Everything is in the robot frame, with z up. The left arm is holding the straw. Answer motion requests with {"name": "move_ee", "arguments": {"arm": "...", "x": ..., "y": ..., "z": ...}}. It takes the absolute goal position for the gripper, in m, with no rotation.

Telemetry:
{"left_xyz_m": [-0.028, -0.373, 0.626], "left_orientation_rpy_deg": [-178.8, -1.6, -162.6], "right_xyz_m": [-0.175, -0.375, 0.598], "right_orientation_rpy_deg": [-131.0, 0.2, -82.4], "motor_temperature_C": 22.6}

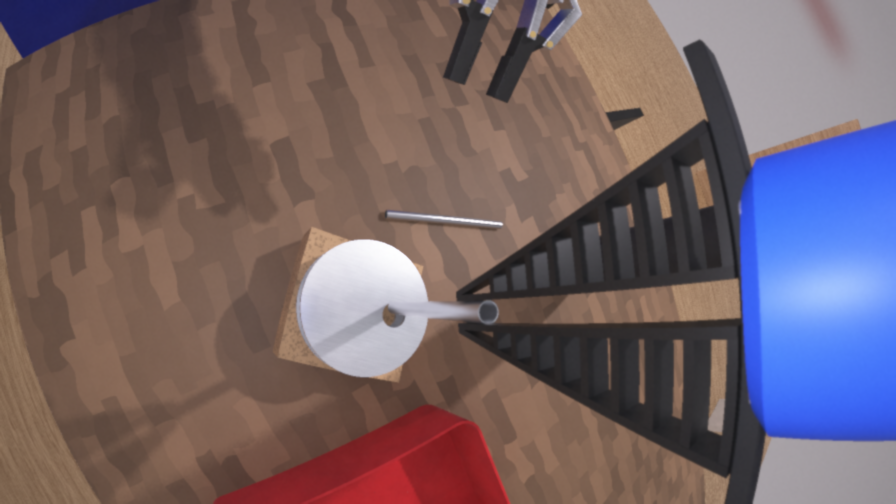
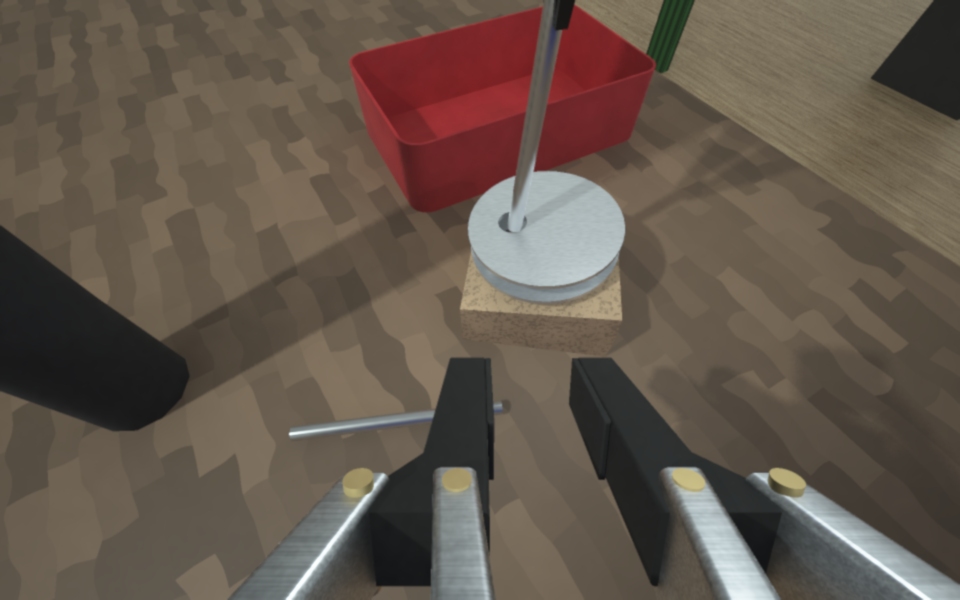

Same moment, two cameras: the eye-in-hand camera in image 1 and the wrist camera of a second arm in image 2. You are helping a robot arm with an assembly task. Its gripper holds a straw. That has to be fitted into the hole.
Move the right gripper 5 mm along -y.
{"name": "move_ee", "arguments": {"arm": "right", "x": -0.175, "y": -0.380, "z": 0.598}}
